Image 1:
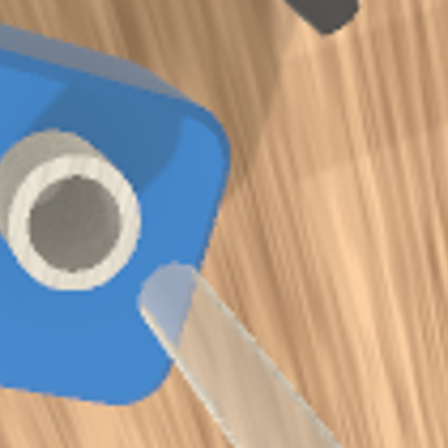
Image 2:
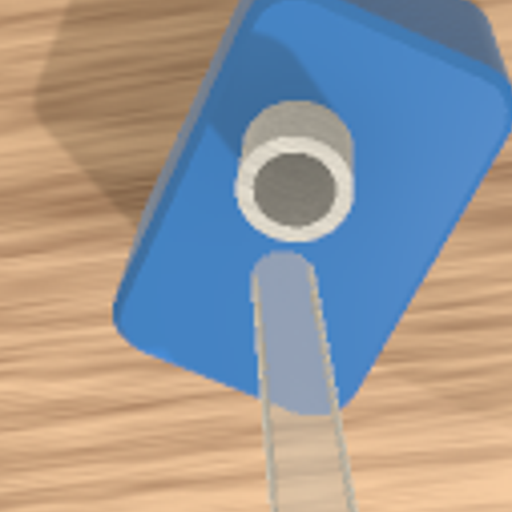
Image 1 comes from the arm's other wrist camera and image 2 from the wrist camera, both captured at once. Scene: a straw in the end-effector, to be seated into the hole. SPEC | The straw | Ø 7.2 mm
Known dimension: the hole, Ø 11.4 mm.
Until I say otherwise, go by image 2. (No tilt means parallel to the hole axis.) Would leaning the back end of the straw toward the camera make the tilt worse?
Yes
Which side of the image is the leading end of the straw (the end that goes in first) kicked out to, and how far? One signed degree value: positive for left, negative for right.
6°
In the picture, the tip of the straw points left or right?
left
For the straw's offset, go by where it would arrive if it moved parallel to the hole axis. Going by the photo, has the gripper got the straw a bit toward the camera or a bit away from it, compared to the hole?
A bit toward the camera, 3.4 mm.
